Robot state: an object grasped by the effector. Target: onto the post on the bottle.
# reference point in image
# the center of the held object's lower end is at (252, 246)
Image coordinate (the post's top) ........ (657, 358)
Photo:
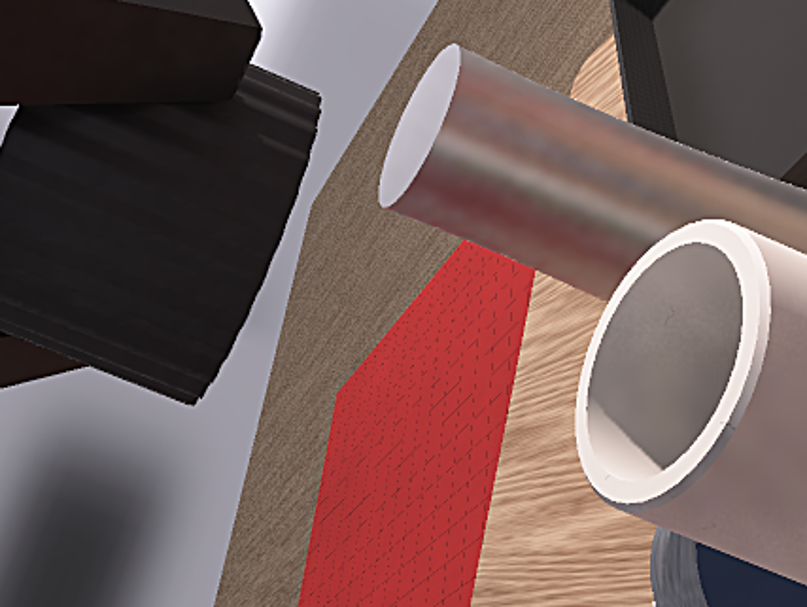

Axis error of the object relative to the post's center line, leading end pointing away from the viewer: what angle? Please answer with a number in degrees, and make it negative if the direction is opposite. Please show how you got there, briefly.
If it were straight, the object would be seen about 83° from end-on
It's seen about 83° from end-on
Its back end leans 83 - 83 = 0°
Final answer: 0
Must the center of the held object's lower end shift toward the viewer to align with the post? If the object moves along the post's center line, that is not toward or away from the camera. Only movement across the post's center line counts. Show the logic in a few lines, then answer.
Leading end at (252, 246), post at (657, 358)
Gap along the axis ≈ 29.5 mm
Pushed straight on, it lands at (566, 376)
Its miss has a component of 77.4 px away from the viewer
Scale that way ≈ 6.11 px/mm
Offset = 77.4 / 6.11 = 12.7 mm
Final answer: yes
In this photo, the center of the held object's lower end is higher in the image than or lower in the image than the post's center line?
lower
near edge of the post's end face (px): (742, 388)
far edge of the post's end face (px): (593, 335)
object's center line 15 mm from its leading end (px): (84, 177)
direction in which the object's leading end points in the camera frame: [0.92, 0.39, 0.10]
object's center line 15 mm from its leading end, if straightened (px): (84, 177)
